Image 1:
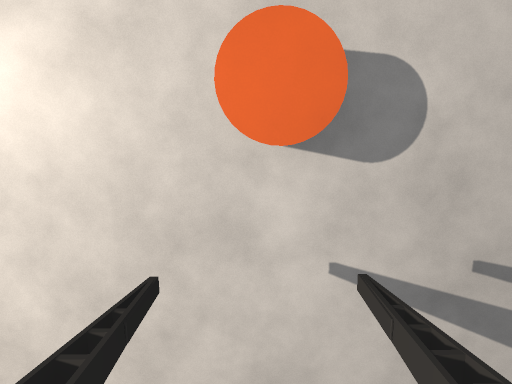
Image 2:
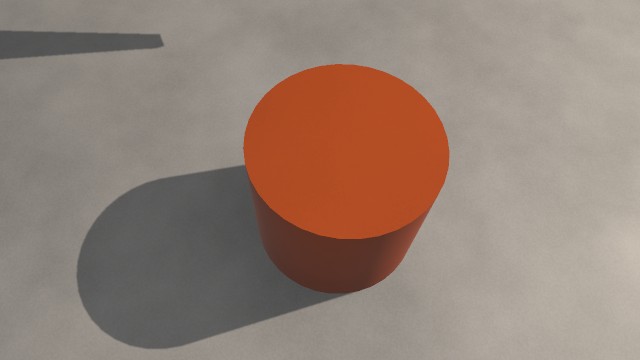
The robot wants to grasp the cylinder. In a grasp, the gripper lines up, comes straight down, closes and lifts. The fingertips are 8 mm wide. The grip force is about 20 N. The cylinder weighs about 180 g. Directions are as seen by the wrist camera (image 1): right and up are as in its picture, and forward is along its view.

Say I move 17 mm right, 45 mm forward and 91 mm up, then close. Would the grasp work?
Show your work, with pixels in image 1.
Open fingertips: (212, 108) and (361, 106)
Their height above the table: 29 mm
Way in: clear.
The fingers overlap it by 29 mm from their tips.
Width at the pads: 63 mm
Once gripped, the pads press on it about 15° from head-on.
Weight: about 180 g
Center of mass: (277, 87), 11 mm horizontally from the middle of where it's gripped
The pads can hold that.
Answer: Yes.
